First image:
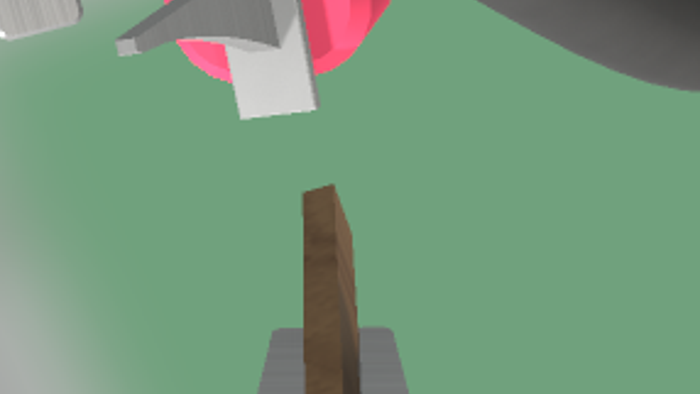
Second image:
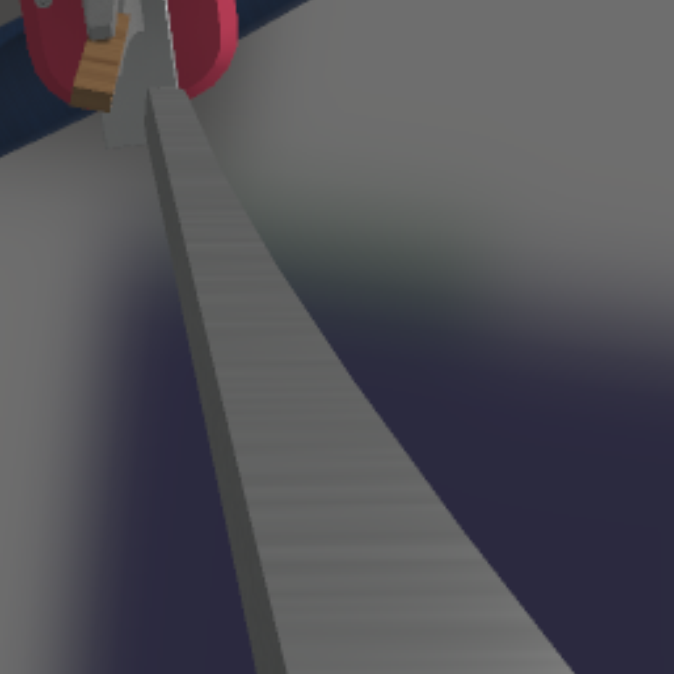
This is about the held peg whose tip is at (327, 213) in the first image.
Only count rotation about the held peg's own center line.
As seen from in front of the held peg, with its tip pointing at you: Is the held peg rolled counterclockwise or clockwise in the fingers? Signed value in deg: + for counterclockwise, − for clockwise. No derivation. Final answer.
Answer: -17
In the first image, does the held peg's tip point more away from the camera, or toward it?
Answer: Away
